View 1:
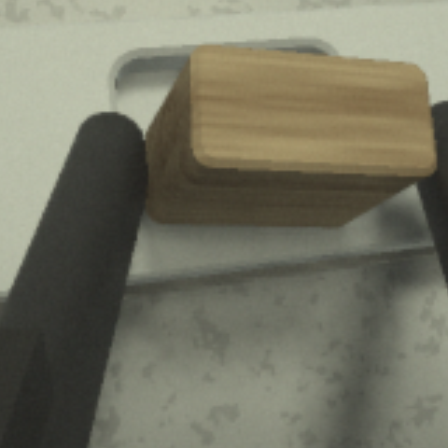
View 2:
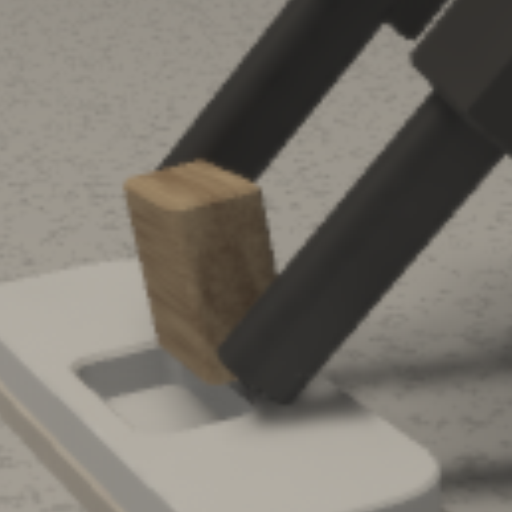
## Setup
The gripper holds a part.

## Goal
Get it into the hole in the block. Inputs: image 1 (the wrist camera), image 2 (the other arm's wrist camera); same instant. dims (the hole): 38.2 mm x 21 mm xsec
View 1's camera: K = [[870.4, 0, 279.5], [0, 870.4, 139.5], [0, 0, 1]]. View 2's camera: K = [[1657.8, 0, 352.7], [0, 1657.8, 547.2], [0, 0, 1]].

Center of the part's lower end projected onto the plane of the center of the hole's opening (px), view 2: (225, 368)
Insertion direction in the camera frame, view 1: [-0.21, 0.24, 0.95]
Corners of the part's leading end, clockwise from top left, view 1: (150, 129), (335, 140), (341, 223), (150, 219)
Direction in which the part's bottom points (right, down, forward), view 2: [0.16, 0.90, 0.41]
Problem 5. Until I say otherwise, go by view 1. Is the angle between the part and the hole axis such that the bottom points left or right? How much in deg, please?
Left, 7°
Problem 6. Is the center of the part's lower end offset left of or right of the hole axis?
Right
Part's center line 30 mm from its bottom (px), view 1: (315, 113)
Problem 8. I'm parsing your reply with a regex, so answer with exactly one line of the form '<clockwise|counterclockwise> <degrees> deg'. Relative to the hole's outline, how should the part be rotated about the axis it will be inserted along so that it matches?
counterclockwise 6 deg
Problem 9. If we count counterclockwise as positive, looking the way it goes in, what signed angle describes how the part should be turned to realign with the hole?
6°
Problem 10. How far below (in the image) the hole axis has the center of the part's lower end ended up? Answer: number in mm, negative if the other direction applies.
12.2
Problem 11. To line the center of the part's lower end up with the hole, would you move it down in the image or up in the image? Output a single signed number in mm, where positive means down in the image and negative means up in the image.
-12.2
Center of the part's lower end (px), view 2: (223, 355)
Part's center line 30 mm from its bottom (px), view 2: (190, 190)
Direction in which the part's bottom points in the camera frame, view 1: [-0.33, 0.32, 0.89]
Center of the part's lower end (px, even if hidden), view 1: (247, 177)
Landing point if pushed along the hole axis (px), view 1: (245, 180)
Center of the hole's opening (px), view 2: (162, 384)
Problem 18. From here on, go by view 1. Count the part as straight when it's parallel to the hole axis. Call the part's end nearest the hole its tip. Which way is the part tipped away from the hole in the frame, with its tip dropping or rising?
dropping
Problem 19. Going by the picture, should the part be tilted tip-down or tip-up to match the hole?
tip-up
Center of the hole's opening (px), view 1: (234, 108)
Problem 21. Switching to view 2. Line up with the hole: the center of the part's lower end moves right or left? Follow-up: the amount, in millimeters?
Left, 11.4 mm
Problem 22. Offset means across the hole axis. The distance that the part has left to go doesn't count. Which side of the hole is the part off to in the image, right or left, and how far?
Right, 11.4 mm
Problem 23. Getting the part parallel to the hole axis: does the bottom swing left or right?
Left
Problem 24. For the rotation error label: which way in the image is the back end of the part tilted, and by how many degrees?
Left, 6°
